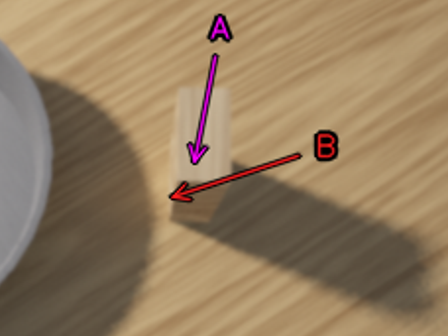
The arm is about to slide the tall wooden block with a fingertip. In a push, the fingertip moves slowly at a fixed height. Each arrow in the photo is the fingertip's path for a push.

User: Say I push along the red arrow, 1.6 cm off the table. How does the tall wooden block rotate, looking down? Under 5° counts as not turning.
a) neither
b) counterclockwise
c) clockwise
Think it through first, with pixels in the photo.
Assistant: The push goes from [298, 155] to [172, 196].
In the photo, it goes mostly left.
The center of mass is at [195, 163]. Projected to the push's height, it's at [191, 177].
The push's line passes below the center of mass.
Pushing left, below the center of mass, turns it clockwise.
Answer: c
